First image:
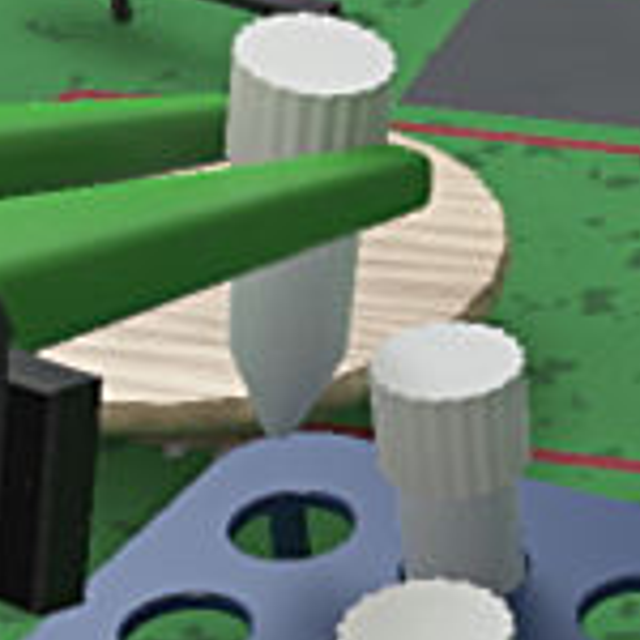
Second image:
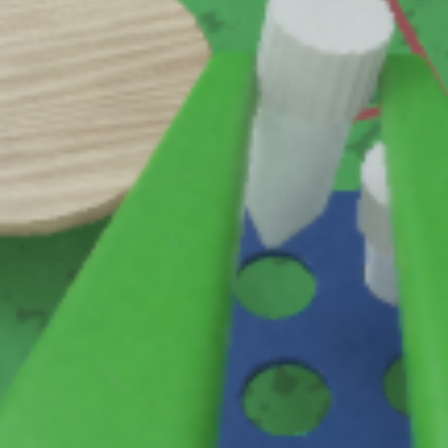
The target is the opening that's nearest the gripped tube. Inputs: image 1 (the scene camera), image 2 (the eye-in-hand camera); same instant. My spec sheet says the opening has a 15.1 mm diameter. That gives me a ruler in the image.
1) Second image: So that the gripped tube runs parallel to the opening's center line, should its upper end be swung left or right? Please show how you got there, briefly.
Lower end at (271, 239)
50 mm back along its center line: (329, 23)
If it were straight, that would be at (262, 29)
The difference has a component of 67.2 px right
At about 7.07 px/mm, that's 67.2 / 7.07 = 9.5 mm
Its upper end leans asin(9.5 / 50) = 11° that way, so its lower end points left
So: Left

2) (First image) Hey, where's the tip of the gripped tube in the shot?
(278, 429)

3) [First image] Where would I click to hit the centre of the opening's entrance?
(292, 525)

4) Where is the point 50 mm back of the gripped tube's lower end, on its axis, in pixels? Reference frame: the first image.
(313, 71)

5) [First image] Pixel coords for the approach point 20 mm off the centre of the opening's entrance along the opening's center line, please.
(275, 386)

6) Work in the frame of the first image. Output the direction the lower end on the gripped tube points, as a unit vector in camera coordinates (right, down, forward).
[-0.19, 0.78, 0.59]

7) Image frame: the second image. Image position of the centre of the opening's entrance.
(274, 282)

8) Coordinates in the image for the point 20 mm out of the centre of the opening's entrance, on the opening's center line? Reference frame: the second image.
(271, 218)

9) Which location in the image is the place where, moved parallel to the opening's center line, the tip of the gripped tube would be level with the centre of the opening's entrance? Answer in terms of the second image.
(273, 283)

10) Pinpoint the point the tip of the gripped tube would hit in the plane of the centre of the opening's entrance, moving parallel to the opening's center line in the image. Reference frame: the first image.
(290, 525)
